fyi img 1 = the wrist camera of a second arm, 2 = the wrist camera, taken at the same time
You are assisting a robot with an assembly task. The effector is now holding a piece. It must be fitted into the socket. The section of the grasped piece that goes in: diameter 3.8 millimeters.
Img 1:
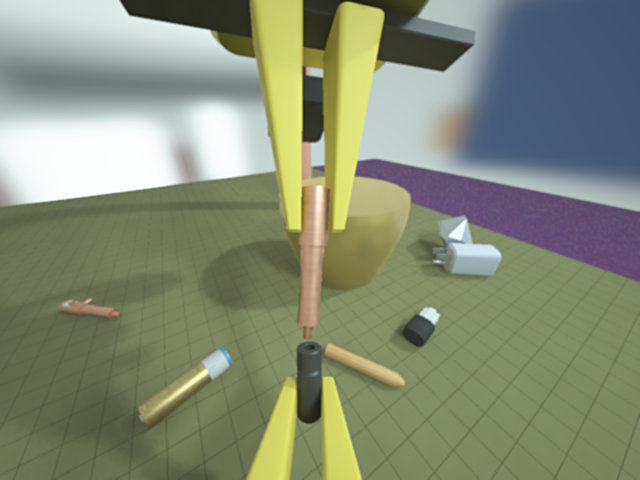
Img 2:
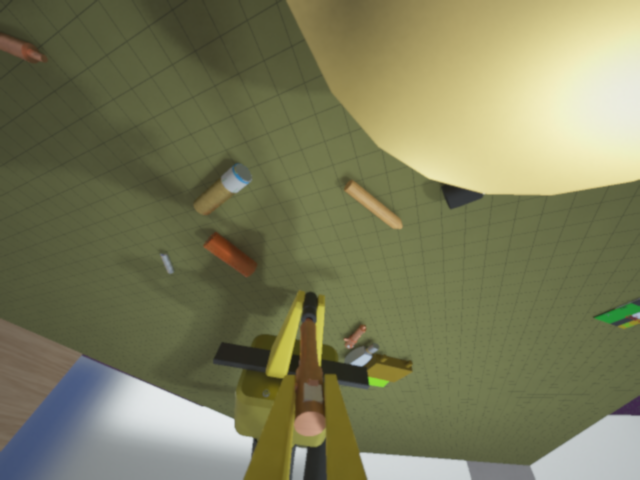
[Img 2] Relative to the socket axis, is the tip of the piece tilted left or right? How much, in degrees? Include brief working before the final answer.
Tip at (308, 321)
50 mm back along its center line: (310, 405)
If it were straight, that would be at (302, 405)
The difference has a component of 7.6 px right
At about 2.76 px/mm, that's 7.6 / 2.76 = 2.8 mm
Its back end leans asin(2.8 / 50) = 3° that way, so its tip points left
Final answer: 3° left
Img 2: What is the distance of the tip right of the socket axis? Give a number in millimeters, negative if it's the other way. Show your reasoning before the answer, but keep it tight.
Tip at (308, 321), socket at (309, 320)
Gap along the axis ≈ 3.0 mm
Pushed straight in, it lands at (308, 318)
Its miss has a component of 0.8 px left
Scale that way ≈ 1.7 px/mm
Offset = 0.8 / 1.7 = 0.5 mm
Final answer: -0.5
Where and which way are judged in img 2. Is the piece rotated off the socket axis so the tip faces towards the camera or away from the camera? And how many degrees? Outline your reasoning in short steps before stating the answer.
If it were straight, the piece would be seen about 35° from end-on
It's seen about 35° from end-on
Its back end leans 35 - 35 = 0°
Final answer: 0°
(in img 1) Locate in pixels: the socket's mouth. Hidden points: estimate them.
(309, 346)
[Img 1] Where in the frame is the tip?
(307, 337)
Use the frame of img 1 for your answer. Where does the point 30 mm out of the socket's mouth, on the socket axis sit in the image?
(309, 267)
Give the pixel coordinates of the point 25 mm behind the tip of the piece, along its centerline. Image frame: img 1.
(311, 272)
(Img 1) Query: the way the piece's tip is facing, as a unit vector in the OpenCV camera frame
[-0.05, 1.00, 0.03]
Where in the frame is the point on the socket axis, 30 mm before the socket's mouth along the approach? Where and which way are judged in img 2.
(306, 360)
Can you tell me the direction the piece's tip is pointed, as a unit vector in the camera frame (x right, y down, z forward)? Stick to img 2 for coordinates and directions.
[-0.06, -0.27, 0.96]
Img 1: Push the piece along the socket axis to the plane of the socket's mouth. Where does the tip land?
(307, 344)
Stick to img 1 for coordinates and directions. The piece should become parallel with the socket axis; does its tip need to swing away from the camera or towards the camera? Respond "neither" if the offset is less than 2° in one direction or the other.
neither
